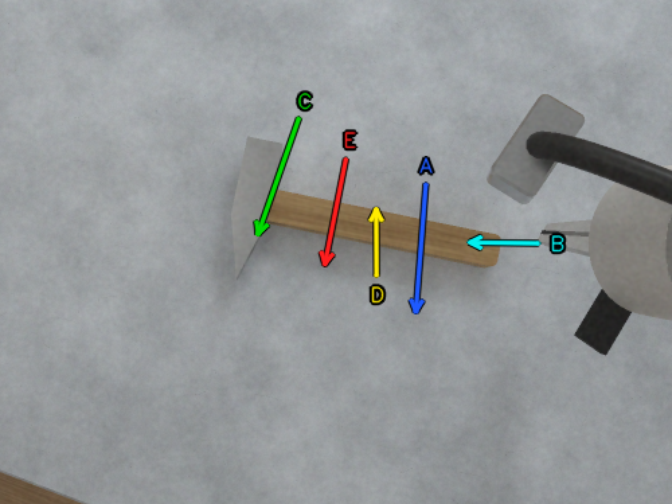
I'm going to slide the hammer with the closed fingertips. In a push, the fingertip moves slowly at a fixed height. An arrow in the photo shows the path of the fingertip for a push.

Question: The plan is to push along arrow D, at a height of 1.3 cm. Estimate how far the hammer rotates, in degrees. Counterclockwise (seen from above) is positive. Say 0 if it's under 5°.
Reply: 19
